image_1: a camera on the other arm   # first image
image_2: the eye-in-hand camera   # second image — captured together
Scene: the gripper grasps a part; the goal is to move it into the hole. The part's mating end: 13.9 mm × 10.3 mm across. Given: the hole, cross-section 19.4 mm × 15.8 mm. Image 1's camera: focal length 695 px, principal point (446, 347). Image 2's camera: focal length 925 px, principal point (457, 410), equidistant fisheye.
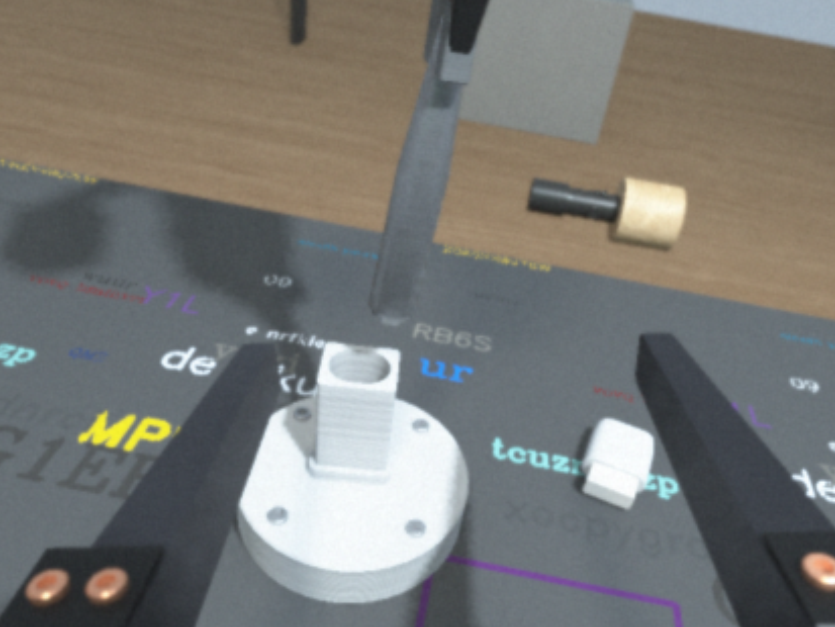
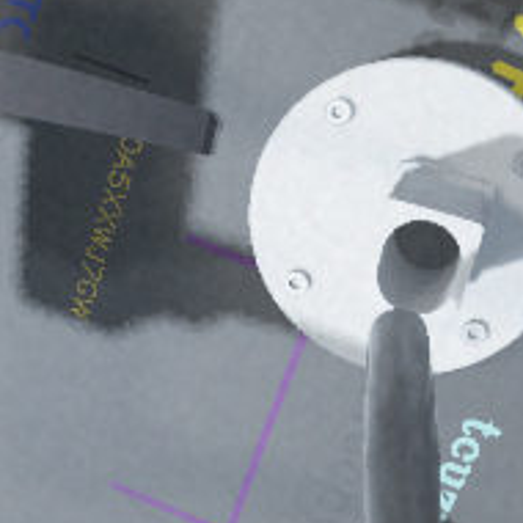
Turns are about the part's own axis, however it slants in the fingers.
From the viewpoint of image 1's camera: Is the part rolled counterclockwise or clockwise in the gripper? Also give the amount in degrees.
6.1° clockwise
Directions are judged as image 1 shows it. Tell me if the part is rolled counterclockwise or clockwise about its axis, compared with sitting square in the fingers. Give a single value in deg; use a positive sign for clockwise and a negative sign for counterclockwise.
6.1
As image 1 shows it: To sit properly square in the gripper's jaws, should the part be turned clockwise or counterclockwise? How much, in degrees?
6.1° counterclockwise
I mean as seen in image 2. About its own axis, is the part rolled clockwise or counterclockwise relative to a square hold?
Clockwise
